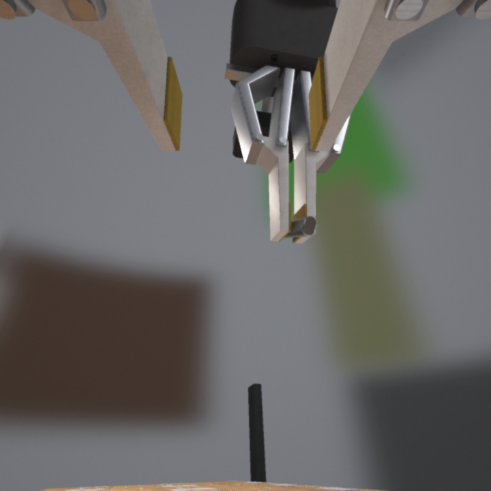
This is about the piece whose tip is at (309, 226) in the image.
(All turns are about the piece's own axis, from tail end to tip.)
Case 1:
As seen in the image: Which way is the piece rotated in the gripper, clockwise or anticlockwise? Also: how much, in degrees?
15 degrees clockwise
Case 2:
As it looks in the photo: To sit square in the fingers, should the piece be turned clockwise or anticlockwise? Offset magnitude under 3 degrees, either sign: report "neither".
anticlockwise
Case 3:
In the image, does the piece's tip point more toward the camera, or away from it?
toward
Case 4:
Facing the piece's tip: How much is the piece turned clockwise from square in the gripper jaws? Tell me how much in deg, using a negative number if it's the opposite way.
15
